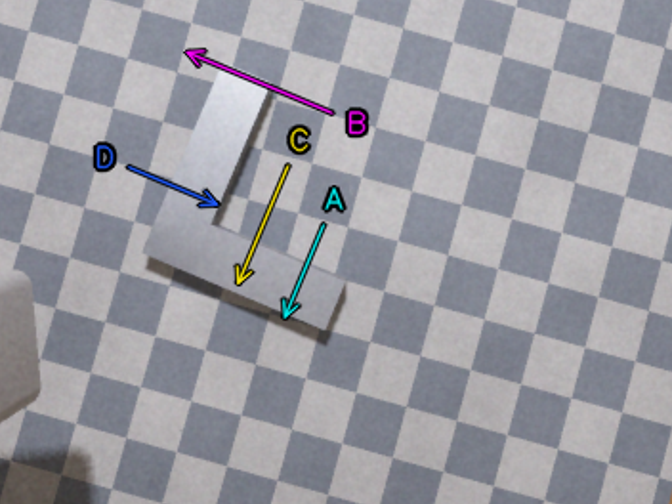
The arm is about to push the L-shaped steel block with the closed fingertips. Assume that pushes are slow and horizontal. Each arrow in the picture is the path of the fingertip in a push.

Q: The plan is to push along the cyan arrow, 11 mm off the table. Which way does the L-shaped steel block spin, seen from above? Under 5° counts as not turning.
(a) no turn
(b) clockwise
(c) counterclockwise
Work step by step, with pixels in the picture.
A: The push goes from [323, 224] to [285, 316].
In the picture, it goes mostly down.
The center of mass is at [233, 212].
The push's line passes right of the center of mass.
Pushing down, right of the center of mass, turns it clockwise.
Answer: b
